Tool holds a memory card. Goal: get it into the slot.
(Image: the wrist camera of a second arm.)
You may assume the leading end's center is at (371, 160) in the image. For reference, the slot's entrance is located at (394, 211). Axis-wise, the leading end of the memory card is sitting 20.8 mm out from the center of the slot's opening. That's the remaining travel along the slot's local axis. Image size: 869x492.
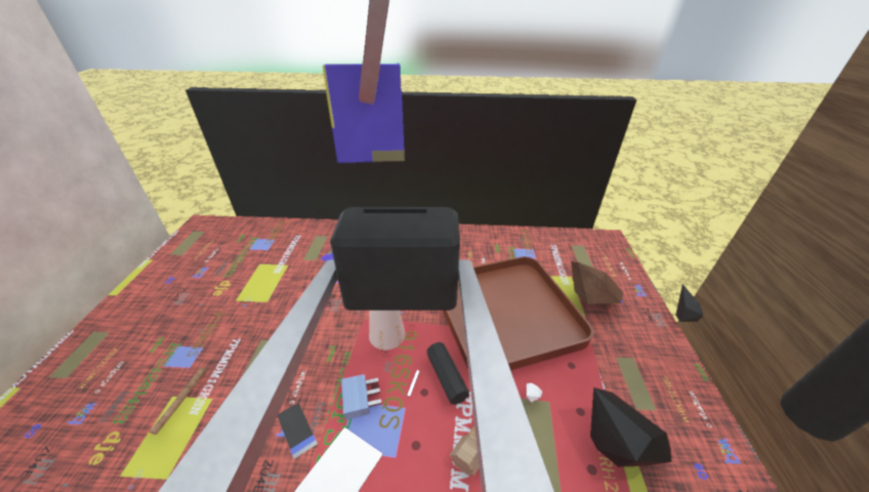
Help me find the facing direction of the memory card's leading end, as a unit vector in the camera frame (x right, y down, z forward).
[-0.01, 0.80, 0.60]
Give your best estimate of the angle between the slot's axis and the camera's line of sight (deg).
59.6
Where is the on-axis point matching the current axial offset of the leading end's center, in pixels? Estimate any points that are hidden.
(391, 161)
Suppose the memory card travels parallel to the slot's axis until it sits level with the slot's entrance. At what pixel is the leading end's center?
(377, 210)
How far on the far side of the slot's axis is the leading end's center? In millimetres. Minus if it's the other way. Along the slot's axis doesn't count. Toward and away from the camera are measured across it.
1.9
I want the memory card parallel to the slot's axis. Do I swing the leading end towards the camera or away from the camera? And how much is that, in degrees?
0.9 degrees towards
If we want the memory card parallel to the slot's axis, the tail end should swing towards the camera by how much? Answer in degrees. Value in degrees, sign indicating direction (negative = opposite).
-0.9
